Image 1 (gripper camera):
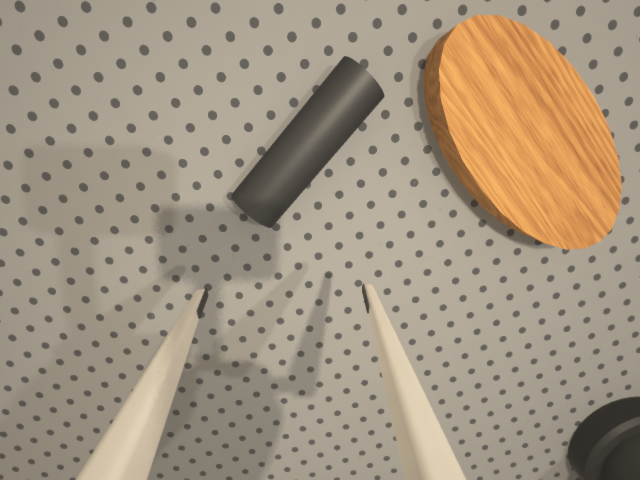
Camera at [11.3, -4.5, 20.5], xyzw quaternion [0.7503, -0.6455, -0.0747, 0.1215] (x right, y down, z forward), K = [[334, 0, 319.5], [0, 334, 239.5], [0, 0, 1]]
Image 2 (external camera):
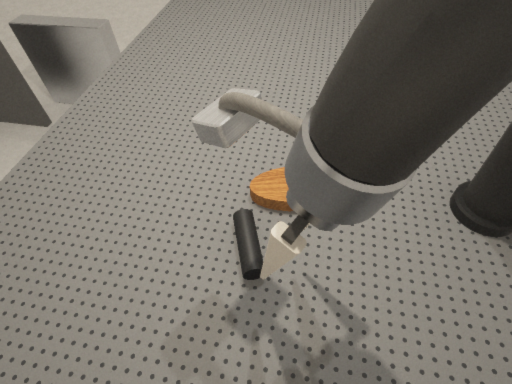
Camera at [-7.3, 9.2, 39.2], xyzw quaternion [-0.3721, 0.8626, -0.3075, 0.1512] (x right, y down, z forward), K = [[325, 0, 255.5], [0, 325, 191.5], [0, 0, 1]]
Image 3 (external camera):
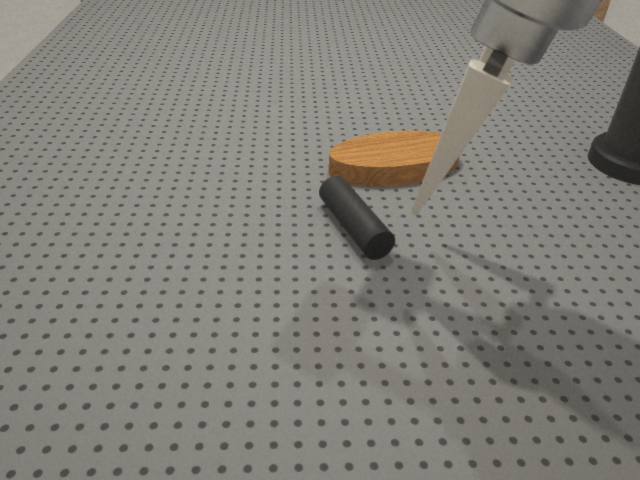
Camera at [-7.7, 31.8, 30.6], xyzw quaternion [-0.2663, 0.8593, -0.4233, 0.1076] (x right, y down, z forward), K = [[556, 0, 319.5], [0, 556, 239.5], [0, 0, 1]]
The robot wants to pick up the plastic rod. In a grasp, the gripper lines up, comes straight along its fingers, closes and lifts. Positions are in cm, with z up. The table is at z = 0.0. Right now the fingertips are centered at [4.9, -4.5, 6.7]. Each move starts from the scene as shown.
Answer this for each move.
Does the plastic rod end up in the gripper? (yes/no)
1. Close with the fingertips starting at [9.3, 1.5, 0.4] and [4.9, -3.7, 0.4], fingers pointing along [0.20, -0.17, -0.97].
no
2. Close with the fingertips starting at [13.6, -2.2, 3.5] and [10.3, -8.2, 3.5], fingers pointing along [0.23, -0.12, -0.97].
no
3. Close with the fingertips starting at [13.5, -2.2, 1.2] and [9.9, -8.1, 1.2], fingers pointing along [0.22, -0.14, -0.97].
yes
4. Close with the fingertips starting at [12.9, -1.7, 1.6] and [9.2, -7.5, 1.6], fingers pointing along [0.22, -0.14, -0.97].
yes
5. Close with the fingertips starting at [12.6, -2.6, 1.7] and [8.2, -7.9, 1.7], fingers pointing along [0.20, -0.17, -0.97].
yes
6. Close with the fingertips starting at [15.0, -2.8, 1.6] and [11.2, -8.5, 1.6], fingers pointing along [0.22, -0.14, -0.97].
yes
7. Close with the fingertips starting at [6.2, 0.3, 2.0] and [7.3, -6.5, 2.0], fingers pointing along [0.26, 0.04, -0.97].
no
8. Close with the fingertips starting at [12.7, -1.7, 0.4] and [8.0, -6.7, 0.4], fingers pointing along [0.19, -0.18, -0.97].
yes
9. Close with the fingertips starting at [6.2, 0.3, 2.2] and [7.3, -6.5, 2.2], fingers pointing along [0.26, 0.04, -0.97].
no
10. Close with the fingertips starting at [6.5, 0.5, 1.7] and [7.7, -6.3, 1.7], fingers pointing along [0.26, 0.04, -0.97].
no
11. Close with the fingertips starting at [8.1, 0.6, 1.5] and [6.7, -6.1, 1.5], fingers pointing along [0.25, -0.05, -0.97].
yes
